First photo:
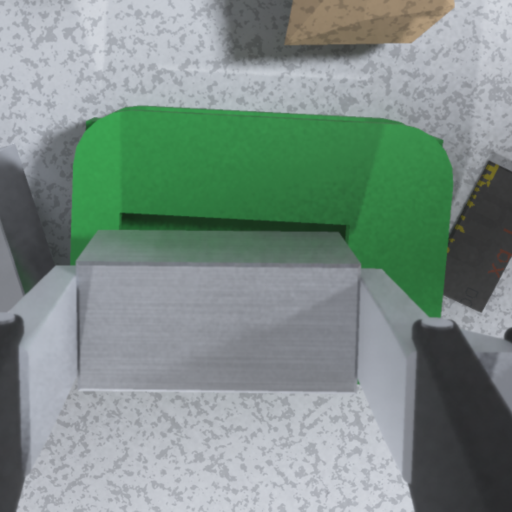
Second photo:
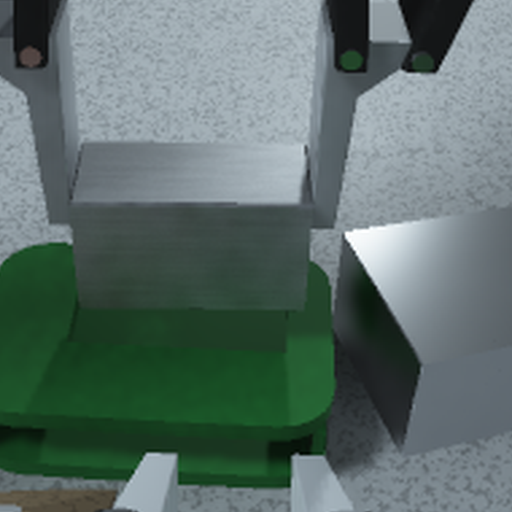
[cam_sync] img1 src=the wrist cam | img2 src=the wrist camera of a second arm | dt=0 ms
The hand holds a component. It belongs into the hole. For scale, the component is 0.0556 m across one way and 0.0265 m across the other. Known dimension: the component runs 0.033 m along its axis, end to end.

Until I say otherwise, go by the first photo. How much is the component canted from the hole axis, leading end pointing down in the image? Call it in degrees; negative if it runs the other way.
0.2
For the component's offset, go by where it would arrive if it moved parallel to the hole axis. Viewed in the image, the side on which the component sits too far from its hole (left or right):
Left
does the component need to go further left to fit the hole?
no
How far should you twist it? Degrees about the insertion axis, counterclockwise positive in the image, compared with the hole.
-2.6
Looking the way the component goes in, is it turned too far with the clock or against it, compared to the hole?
Against it
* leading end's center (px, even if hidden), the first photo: (217, 285)
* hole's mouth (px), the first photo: (231, 273)
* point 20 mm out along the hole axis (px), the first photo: (232, 295)
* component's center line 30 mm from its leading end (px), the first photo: (217, 325)
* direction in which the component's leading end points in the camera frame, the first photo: [0.02, -0.14, 0.99]
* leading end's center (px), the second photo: (193, 276)
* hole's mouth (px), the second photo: (180, 311)
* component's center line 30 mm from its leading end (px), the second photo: (192, 180)
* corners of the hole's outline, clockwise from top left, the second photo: (82, 273), (287, 282), (287, 352), (66, 342)
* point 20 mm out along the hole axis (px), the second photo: (179, 251)
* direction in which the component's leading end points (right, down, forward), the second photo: [-0.01, 0.71, 0.70]
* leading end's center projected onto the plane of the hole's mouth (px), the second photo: (193, 311)
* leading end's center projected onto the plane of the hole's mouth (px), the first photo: (217, 272)
